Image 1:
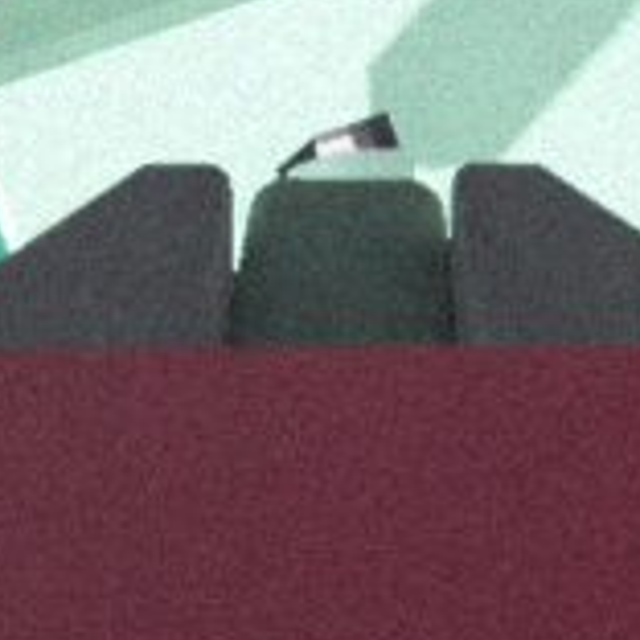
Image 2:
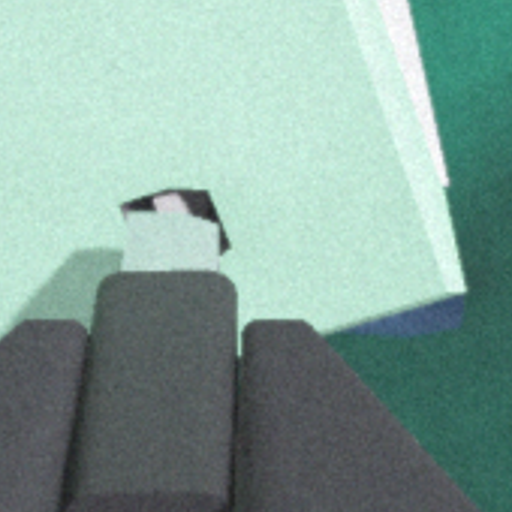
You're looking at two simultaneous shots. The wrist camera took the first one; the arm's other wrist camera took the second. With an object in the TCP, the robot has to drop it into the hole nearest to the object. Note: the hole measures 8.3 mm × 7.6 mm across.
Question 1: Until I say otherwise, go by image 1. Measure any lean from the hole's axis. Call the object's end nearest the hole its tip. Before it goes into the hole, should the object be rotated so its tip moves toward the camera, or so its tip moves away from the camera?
It should be rotated so its tip moves toward the camera.
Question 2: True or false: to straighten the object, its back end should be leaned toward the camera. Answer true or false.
false
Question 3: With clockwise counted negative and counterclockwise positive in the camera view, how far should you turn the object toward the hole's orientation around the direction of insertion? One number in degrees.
+19°
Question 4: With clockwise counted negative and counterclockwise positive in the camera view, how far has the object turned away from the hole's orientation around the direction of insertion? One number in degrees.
-19°
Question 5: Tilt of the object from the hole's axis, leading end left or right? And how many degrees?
1° right
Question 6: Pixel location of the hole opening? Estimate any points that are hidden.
(350, 192)
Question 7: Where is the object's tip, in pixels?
(350, 214)
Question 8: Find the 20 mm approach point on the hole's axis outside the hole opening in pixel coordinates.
(349, 328)
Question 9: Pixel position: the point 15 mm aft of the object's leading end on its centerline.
(346, 306)
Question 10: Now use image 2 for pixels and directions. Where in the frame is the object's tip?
(174, 252)
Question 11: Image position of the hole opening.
(177, 232)
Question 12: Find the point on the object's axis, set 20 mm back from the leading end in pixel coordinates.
(163, 401)
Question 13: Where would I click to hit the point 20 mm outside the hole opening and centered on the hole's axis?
(163, 363)
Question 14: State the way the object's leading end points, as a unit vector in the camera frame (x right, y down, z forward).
[-0.02, -0.41, 0.91]
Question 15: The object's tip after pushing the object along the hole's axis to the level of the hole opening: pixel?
(177, 231)
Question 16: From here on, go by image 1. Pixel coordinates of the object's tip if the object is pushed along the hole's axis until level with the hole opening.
(351, 192)
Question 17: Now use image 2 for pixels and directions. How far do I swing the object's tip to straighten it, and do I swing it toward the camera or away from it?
2°, away from the camera
